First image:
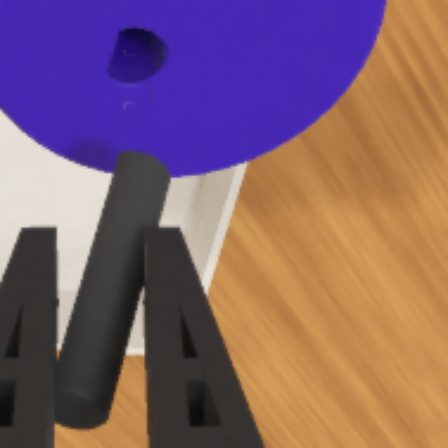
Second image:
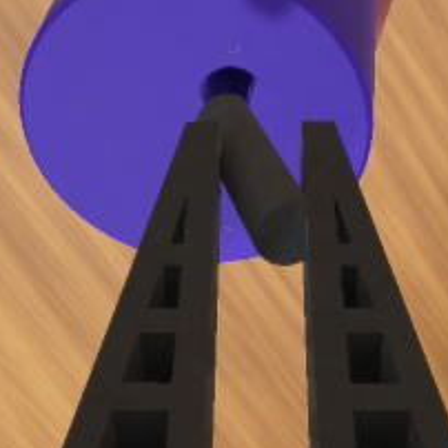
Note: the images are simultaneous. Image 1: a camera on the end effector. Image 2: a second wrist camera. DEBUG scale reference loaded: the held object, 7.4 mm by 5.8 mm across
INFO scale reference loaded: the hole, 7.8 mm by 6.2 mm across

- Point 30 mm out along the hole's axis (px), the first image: (166, 224)

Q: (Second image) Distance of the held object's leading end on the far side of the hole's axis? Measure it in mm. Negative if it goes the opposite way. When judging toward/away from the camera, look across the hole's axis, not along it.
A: -5.1

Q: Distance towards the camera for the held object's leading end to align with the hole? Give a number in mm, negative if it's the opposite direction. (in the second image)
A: -5.1
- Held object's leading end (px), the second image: (225, 121)
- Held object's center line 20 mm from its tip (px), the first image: (97, 316)
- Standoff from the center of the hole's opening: 15.0 mm
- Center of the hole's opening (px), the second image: (231, 93)
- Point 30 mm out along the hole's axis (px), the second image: (203, 228)
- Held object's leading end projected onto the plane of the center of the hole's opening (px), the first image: (124, 93)
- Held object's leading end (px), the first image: (138, 170)
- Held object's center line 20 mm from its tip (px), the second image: (263, 187)

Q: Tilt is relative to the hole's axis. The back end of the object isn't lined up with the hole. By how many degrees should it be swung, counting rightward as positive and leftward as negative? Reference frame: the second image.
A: -16°

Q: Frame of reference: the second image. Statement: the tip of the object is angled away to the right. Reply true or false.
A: false
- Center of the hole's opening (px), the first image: (132, 57)
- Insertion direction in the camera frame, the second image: [0.10, -0.49, 0.86]

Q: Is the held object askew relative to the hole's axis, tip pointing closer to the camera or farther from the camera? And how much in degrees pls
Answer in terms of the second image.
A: 14° farther

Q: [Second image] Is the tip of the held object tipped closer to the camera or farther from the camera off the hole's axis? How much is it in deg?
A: 14° farther
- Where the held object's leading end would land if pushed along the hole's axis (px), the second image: (238, 61)

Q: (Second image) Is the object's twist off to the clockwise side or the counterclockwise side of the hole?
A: counterclockwise
